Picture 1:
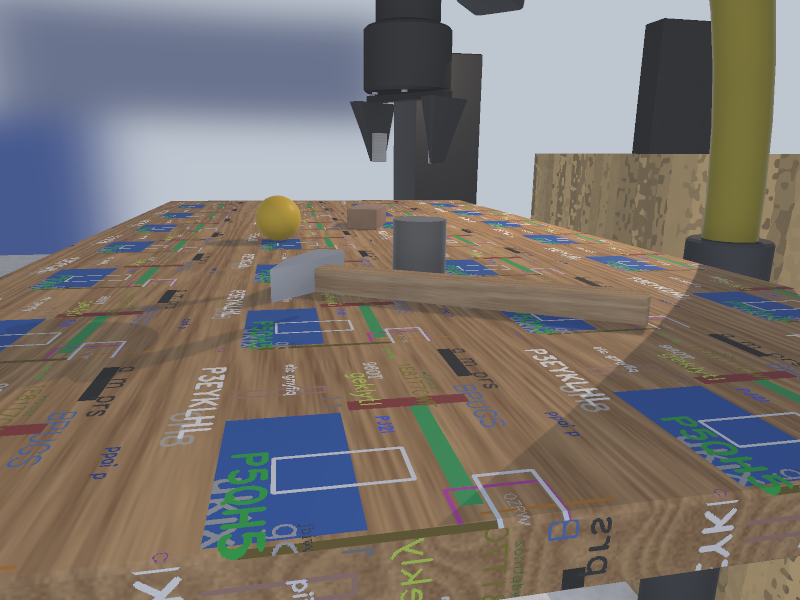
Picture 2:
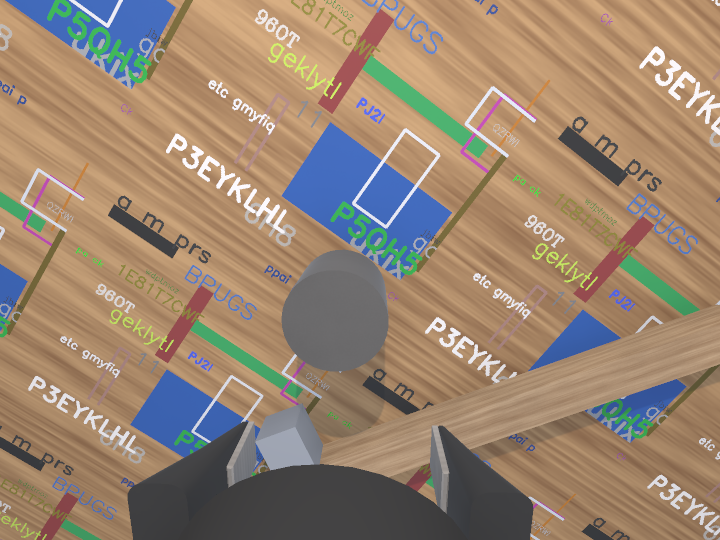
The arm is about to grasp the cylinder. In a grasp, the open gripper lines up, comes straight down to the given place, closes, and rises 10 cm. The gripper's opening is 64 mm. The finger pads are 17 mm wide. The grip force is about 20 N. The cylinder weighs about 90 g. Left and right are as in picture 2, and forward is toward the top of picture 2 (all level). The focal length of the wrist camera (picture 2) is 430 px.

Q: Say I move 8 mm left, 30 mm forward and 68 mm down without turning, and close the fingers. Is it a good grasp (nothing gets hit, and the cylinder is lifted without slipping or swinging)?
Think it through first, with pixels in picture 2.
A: Open fingertips: [272, 306] and [399, 307]
Their height above the table: 34 mm
Way in: clear.
The fingers overlap it by 16 mm from their tips.
Width at the pads: 49 mm
Once gripped, the pads press on it head-on.
Weight: about 90 g
Center of mass: [339, 305], 2 mm horizontally from the middle of where it's gripped
The pads can hold that.
Answer: Yes
